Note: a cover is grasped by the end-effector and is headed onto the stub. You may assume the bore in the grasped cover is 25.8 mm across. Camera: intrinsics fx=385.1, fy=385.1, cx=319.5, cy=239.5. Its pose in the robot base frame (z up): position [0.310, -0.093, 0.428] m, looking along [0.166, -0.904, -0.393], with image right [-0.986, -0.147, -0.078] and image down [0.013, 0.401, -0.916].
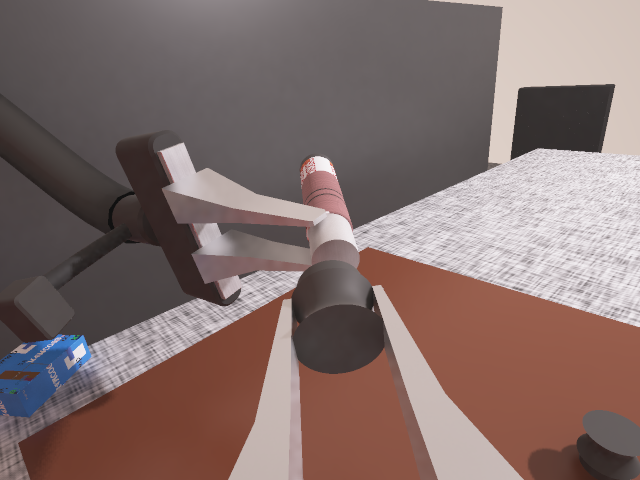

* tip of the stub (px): [335, 260]
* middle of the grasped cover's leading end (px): [329, 287]
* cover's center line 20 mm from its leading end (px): [335, 317]
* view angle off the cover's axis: 39 degrees
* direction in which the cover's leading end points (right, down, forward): [-0.10, -0.52, 0.85]
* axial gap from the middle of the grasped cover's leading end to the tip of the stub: 24.3 mm
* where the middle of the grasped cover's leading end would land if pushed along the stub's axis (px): [325, 258]
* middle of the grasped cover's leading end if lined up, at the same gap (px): [341, 289]

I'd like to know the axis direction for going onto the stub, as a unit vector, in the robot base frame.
[0.22, -0.97, 0.13]

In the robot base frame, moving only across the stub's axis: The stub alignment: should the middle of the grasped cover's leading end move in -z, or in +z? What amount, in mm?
1.7 mm -z

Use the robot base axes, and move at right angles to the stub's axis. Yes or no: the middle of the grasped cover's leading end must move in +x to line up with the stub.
no

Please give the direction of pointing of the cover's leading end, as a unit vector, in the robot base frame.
[0.23, -0.96, 0.15]

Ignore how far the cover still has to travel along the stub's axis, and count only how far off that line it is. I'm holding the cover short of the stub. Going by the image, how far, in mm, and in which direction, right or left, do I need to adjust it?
5.2 mm, right

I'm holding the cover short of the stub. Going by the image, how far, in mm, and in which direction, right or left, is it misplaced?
5.2 mm, left

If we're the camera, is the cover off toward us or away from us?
toward us

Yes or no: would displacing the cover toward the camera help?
No

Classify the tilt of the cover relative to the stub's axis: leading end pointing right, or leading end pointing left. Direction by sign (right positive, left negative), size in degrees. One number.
-1

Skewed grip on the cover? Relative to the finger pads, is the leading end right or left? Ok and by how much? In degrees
1 degree left
